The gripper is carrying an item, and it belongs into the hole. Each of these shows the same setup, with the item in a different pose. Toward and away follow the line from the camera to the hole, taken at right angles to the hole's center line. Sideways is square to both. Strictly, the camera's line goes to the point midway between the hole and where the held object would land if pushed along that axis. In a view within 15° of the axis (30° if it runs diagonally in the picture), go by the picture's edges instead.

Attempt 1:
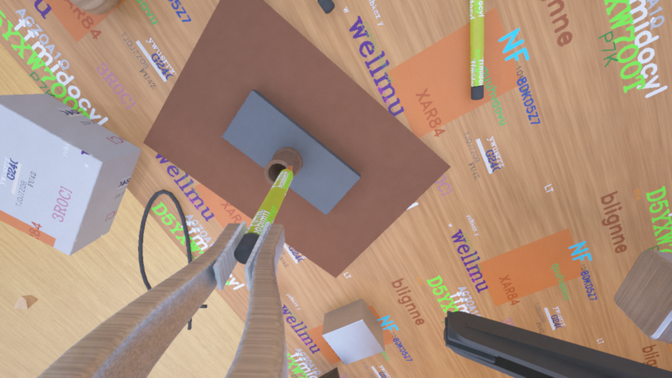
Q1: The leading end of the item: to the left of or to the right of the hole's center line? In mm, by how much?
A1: 11 mm right
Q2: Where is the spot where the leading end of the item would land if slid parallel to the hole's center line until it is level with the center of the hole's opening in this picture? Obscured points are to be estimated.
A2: x=292, y=165
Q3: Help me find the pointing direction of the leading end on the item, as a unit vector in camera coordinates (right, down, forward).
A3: [0.03, -0.41, 0.91]
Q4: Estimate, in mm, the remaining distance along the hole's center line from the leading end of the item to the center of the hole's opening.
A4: 0 mm

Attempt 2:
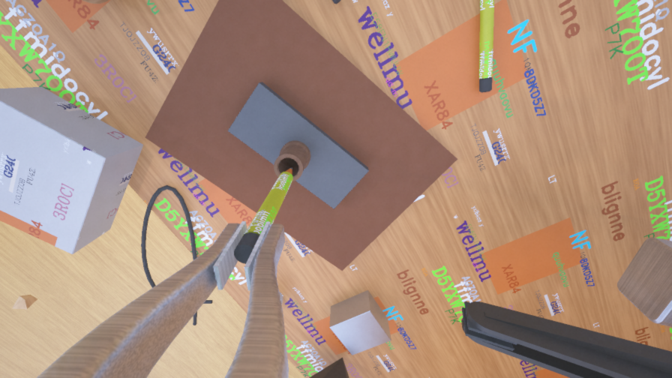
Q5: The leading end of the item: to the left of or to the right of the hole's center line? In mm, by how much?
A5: 2 mm right
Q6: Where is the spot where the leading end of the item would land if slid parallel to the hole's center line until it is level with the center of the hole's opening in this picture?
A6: x=291, y=168
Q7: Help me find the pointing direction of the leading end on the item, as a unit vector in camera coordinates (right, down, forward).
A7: [0.02, -0.39, 0.92]
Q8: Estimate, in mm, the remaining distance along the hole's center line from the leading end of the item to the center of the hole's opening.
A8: 0 mm

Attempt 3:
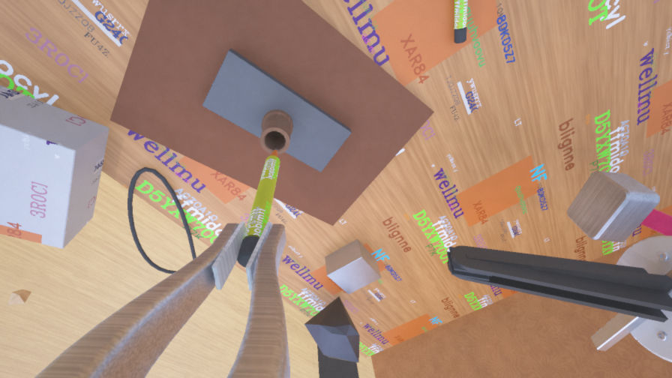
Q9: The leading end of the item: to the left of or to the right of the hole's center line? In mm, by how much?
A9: 2 mm right
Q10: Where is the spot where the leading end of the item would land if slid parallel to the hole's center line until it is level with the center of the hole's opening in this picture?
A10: x=277, y=142
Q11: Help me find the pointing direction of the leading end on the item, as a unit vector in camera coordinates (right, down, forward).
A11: [-0.08, -0.54, 0.84]
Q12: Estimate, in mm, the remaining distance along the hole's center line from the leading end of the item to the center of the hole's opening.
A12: 11 mm

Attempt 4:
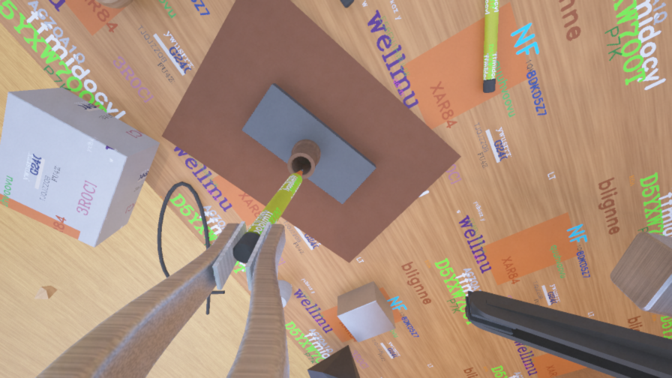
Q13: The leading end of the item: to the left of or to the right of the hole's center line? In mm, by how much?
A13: 2 mm right
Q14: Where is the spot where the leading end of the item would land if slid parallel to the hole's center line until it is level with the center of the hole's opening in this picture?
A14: x=304, y=164
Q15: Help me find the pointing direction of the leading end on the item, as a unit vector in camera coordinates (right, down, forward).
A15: [0.10, -0.37, 0.92]
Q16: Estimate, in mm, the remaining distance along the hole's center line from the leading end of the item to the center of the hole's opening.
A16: 12 mm

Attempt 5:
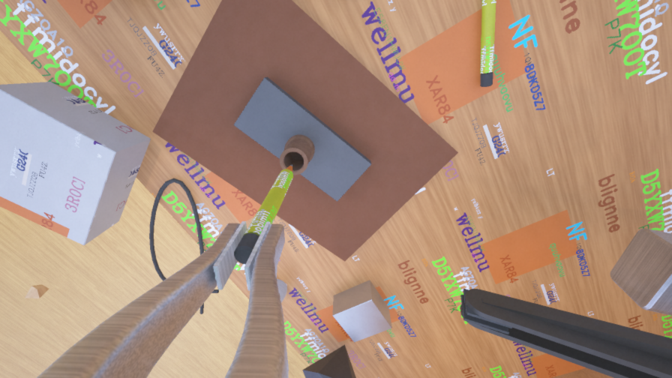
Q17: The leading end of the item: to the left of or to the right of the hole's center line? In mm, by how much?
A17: 0 mm
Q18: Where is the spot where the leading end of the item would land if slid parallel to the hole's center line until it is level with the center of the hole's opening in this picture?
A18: x=293, y=161
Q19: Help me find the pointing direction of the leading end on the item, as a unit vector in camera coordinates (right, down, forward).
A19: [0.03, -0.41, 0.91]
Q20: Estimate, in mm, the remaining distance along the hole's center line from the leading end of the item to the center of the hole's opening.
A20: 8 mm

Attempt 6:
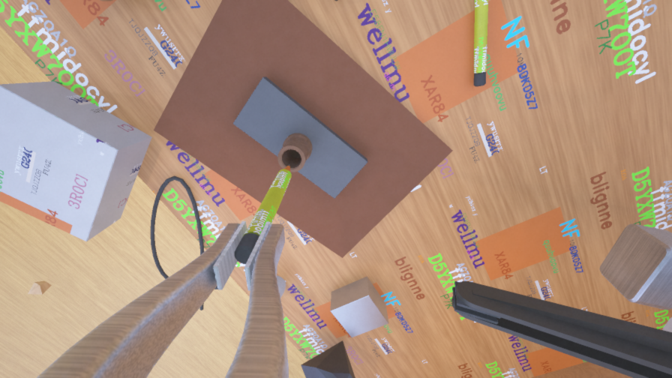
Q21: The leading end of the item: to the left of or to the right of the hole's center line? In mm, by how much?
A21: 1 mm right
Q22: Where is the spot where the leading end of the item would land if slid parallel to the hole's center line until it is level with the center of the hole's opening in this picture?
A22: x=292, y=159
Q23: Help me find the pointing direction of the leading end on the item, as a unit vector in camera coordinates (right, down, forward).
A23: [0.01, -0.41, 0.91]
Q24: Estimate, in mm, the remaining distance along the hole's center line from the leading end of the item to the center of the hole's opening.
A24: 14 mm

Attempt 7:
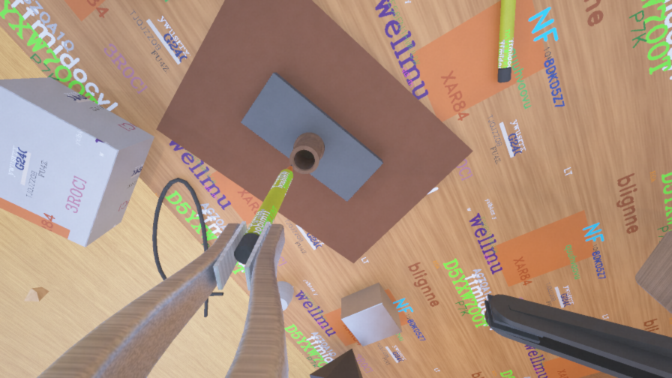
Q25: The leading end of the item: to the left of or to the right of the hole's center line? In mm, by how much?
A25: 7 mm left
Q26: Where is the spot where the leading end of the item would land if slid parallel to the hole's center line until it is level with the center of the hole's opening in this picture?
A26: x=292, y=165
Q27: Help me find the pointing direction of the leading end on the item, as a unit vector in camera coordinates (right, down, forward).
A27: [0.03, -0.41, 0.91]
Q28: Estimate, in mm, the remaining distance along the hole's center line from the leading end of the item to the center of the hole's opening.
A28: 0 mm
